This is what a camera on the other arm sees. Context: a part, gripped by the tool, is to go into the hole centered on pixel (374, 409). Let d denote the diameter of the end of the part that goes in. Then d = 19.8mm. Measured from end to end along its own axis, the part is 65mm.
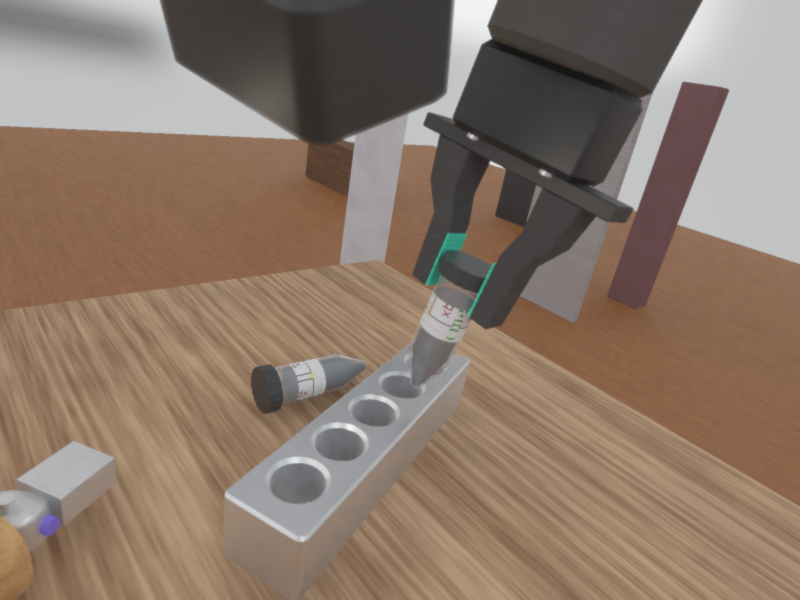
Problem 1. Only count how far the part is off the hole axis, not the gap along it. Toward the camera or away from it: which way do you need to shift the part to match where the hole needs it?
Toward
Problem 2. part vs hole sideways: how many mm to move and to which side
16.3 mm, left
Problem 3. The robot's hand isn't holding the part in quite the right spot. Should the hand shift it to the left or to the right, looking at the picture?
It should shift it to the left.
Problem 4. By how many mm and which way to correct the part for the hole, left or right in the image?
16.3 mm left
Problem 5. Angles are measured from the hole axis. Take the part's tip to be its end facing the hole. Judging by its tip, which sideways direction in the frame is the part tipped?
Left
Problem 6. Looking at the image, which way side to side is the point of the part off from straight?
Left
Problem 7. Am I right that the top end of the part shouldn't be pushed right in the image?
Yes
